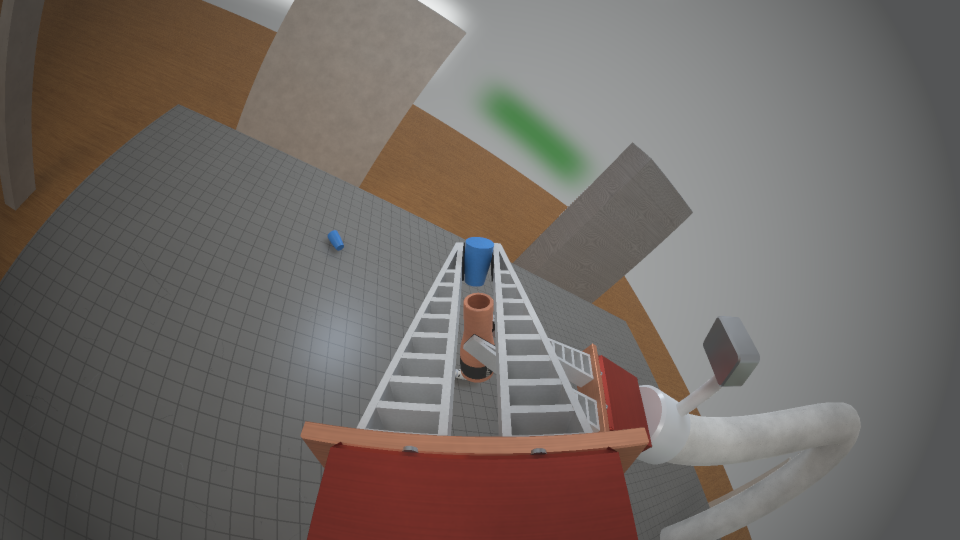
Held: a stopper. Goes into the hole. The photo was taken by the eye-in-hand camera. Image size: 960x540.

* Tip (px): (474, 281)
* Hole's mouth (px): (478, 301)
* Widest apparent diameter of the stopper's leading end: 20 px
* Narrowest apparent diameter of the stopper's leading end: 10 px
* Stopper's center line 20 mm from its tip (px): (479, 247)
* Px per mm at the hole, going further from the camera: 1.0
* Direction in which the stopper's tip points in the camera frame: [-0.13, 0.88, 0.46]
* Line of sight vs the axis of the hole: 51°
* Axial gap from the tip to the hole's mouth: 29.8 mm
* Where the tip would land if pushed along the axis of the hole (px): (474, 322)
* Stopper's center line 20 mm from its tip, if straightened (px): (474, 249)

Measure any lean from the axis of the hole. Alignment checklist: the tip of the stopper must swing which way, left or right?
right

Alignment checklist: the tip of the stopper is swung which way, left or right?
left

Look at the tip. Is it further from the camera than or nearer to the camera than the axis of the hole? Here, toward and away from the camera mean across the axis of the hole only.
Nearer

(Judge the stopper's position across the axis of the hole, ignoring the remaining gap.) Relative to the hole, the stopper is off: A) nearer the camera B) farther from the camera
A

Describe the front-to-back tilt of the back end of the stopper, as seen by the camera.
Leaning away from the camera

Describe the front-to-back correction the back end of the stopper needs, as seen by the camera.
Leaning toward the camera
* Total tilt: 9°
